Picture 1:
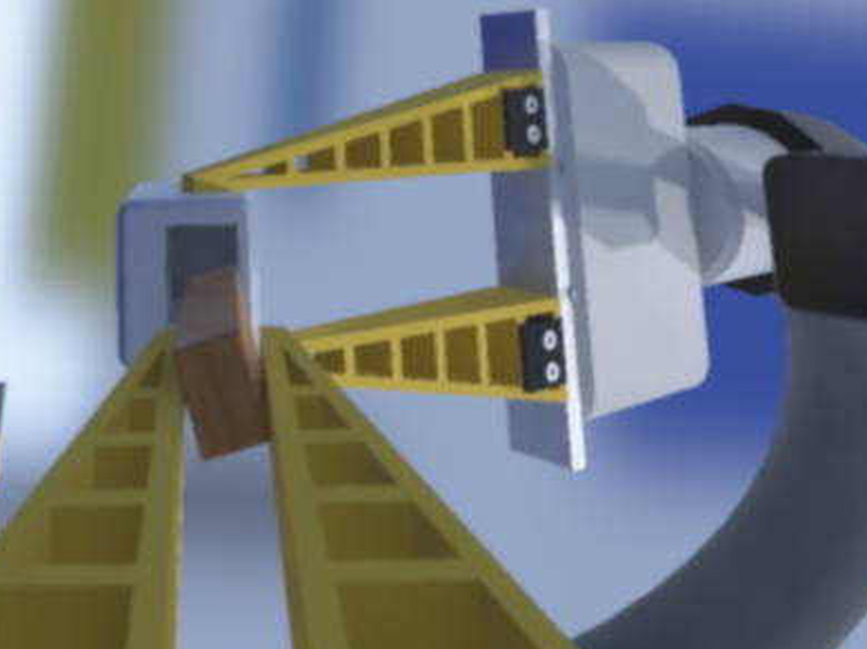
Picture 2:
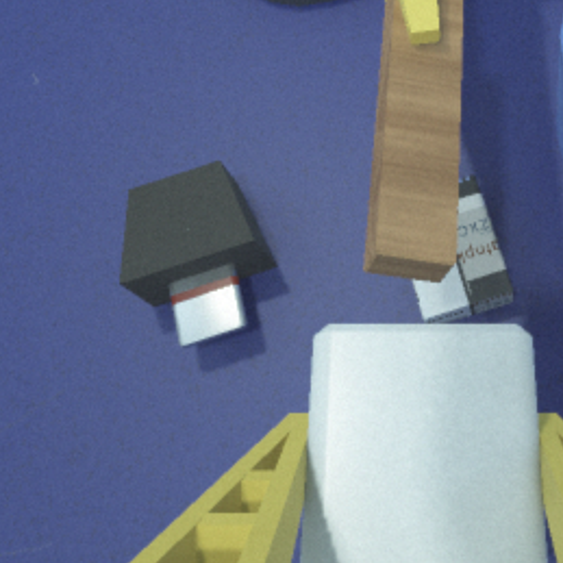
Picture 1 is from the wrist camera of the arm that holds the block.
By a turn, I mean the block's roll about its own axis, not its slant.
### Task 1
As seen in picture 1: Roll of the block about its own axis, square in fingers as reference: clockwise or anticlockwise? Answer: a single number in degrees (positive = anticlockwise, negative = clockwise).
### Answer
15
